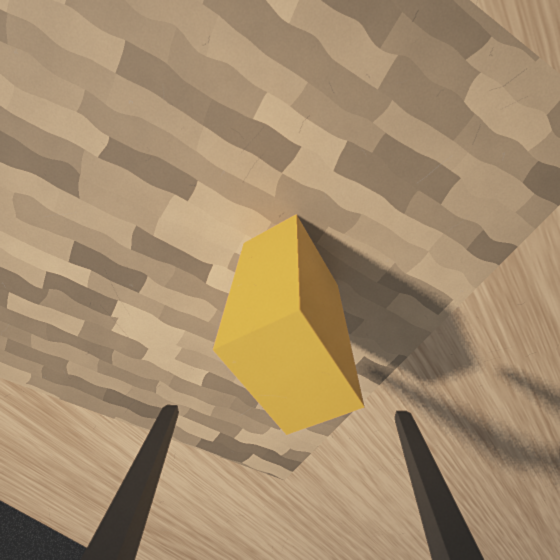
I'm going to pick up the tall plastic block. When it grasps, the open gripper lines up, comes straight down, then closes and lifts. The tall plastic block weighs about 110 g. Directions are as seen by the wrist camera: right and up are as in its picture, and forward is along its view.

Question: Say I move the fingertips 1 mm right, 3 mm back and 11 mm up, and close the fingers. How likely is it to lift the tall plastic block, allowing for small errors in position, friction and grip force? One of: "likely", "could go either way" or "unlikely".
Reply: could go either way
